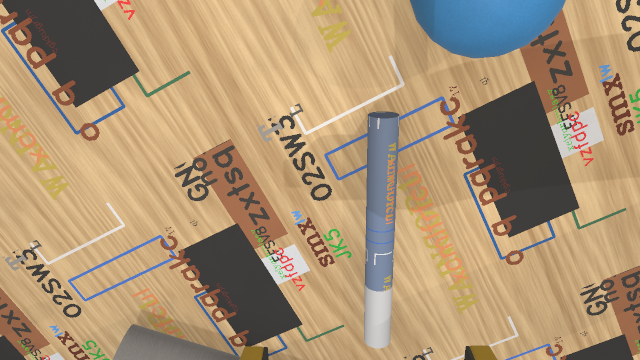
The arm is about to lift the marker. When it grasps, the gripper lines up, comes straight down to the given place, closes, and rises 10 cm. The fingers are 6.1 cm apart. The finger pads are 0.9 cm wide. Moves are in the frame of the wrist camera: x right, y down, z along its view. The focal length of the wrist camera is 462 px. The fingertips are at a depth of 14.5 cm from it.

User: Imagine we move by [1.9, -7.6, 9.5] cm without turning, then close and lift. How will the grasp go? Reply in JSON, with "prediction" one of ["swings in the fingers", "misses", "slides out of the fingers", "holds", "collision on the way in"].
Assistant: {"prediction": "holds"}

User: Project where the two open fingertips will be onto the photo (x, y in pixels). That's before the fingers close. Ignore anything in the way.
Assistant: [325, 142] and [443, 140]

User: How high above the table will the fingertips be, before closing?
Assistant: 0.8 cm
